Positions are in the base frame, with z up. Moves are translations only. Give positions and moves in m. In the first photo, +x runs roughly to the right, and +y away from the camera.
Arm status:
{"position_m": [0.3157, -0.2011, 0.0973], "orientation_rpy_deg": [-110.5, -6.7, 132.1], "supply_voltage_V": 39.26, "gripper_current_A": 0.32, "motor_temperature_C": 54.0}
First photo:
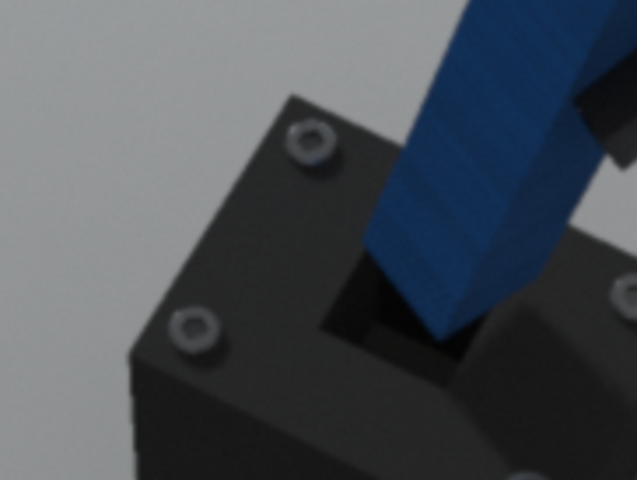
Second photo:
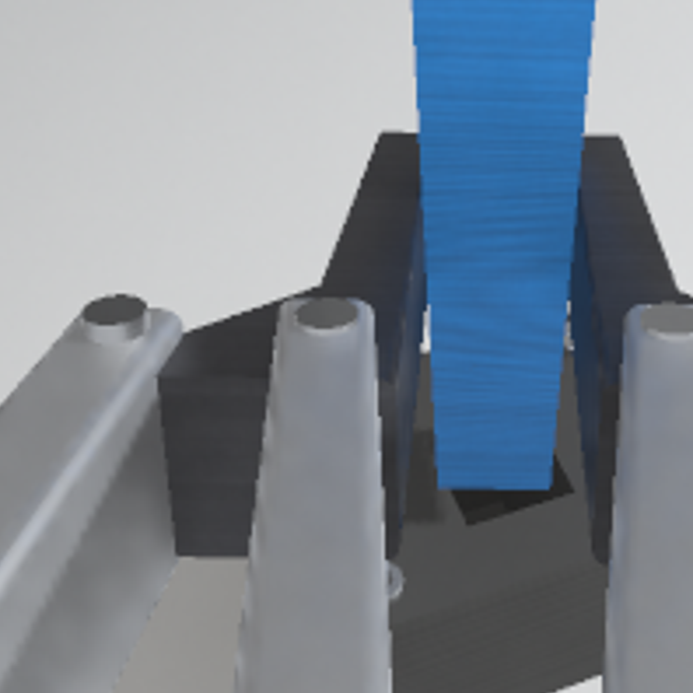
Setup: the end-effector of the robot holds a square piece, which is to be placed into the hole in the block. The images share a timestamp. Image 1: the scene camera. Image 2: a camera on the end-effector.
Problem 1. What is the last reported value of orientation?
[-110.5, -6.7, 132.1]
